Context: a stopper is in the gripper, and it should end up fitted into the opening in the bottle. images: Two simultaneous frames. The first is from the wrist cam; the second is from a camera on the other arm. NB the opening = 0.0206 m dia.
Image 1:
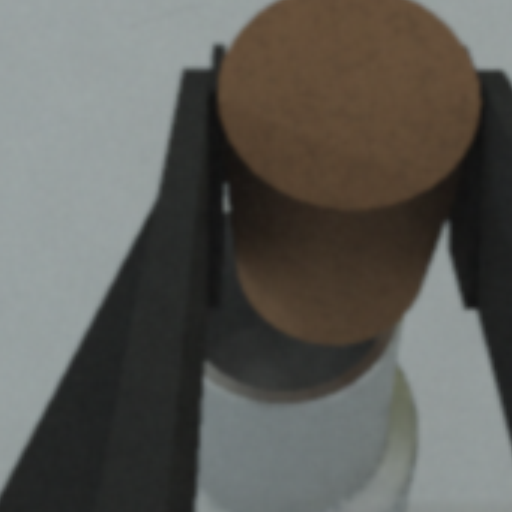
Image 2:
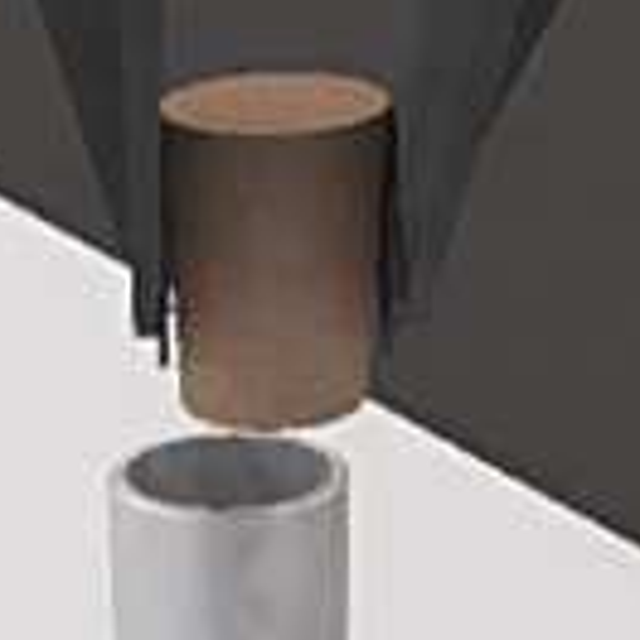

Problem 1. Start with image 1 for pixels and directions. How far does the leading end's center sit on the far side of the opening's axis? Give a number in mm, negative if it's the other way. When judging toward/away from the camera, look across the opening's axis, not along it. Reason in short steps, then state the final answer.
Image 1: leading end at (331, 254), opening at (283, 290)
Image 2: leading end at (272, 398), opening at (227, 470)
Let g be the gap along the axis, d the offset away from image 1's camera, and s the offset to the right in image 1
s ≈ 4.4 mm
In image 1 it looks 3.5 mm out along the axis: 0.44 g + 0.9 d - 0.03 s = 3.5
In image 2 it looks 6.9 mm out along the axis: 0.93 g + 0.36 d - 0.01 s = 6.9
Solving: g = 7.3 mm, d = 0.5 mm
Final answer: 0.5
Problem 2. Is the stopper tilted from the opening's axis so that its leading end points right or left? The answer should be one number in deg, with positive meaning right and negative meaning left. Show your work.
Leading end at (331, 254)
20 mm back along its center line: (343, 148)
If it were straight, that would be at (341, 145)
The difference has a component of 2.2 px right
At about 11.87 px/mm, that's 2.2 / 11.87 = 0.2 mm
Its upper end leans asin(0.2 / 20) = 1° that way, so its leading end points left
Final answer: -1
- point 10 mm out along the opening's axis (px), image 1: (285, 242)
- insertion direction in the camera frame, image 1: [-0.03, 0.57, 0.82]
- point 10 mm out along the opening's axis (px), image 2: (226, 374)
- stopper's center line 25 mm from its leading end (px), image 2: (274, 147)
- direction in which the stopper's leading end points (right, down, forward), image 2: [0.07, 0.87, 0.49]
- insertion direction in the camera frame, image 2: [0.08, 0.88, 0.48]
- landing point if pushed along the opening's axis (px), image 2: (272, 468)
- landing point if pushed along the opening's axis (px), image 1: (328, 289)
